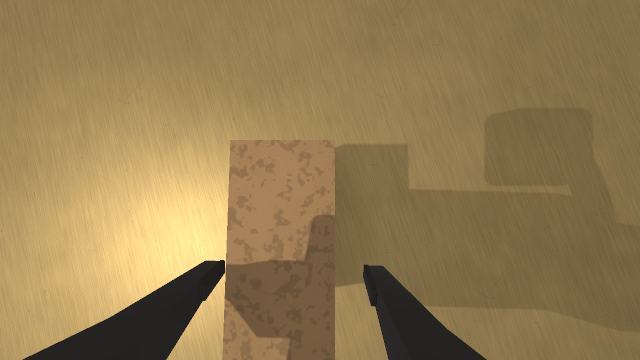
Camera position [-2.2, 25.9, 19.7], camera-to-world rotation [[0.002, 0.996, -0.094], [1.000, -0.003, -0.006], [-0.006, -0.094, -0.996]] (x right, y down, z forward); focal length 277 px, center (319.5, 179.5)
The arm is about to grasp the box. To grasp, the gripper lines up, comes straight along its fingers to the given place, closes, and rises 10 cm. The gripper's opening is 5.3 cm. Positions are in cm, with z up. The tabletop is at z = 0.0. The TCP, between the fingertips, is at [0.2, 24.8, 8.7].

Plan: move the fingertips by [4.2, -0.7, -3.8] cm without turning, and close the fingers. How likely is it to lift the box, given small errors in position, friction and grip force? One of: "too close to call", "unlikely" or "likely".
unlikely

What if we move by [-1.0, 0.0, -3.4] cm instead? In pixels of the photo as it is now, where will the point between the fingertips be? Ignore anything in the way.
[300, 233]

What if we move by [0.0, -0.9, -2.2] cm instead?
[280, 257]

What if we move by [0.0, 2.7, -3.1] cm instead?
[353, 254]

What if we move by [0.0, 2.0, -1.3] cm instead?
[343, 261]
